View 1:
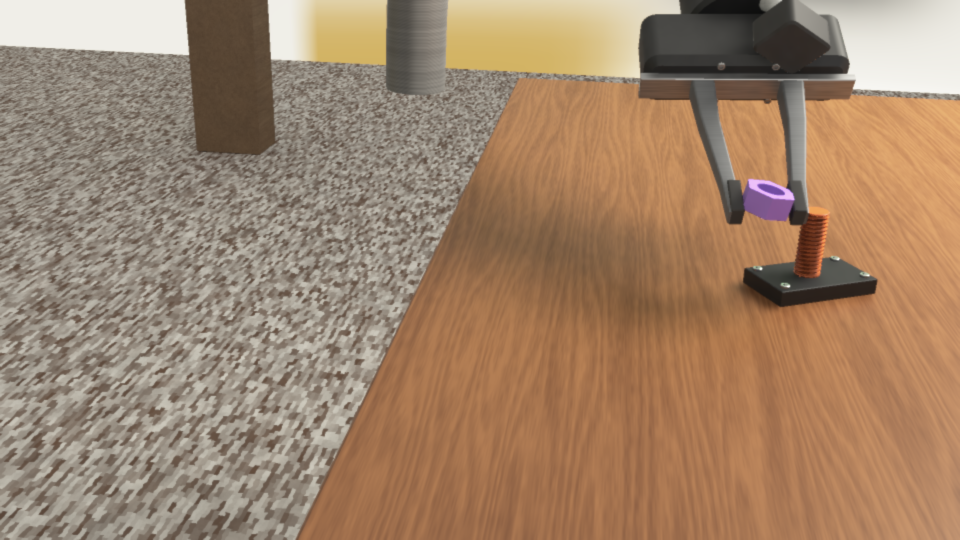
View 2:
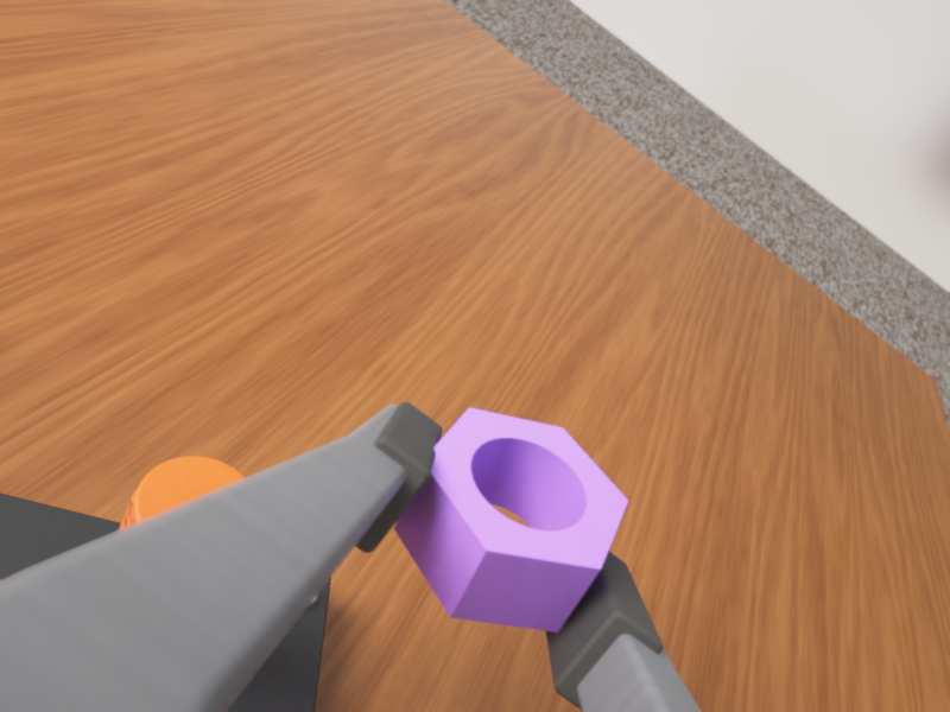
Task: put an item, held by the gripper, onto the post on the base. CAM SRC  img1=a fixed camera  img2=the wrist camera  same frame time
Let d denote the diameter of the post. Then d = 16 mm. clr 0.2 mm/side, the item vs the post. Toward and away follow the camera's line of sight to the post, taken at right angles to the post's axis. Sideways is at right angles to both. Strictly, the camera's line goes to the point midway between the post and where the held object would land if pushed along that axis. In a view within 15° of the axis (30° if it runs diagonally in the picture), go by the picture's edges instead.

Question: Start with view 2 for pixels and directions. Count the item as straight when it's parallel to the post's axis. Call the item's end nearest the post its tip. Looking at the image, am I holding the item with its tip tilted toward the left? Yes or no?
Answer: No
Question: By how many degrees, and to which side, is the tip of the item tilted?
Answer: 11.8° to the right
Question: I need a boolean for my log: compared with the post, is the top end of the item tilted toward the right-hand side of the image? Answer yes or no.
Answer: no
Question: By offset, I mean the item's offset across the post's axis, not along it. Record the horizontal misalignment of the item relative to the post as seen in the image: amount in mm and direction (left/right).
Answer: 33.9 mm right
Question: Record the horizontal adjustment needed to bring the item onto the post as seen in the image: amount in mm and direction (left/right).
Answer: 33.9 mm left
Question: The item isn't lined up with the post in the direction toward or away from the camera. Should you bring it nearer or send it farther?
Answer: Nearer
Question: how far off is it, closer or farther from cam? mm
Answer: farther, 20.6 mm
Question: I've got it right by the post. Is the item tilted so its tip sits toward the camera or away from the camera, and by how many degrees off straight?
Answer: Tip toward the camera, 2.5°
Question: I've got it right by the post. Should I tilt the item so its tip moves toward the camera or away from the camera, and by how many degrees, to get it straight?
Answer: Tip away from the camera, 2.5°
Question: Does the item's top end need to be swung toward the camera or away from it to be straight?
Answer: The top end needs to be swung toward the camera.
